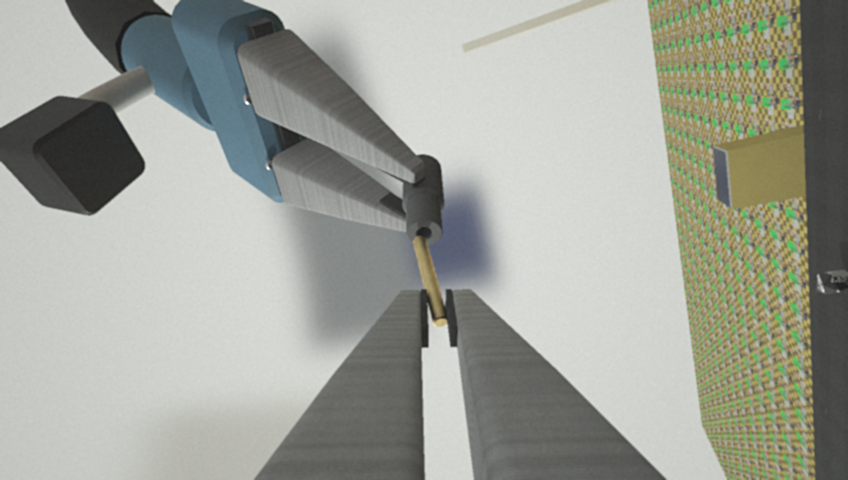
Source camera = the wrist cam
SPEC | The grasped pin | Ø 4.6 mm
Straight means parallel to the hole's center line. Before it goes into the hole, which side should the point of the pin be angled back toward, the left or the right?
It should be angled back toward the right.
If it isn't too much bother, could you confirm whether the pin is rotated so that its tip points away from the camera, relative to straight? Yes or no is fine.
Yes
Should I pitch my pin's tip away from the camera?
No.
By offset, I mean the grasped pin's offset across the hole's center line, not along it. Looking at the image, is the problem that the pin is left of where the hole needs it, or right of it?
It's left of it.
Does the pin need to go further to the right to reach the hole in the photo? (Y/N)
Y
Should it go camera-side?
Yes.
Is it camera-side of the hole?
No.
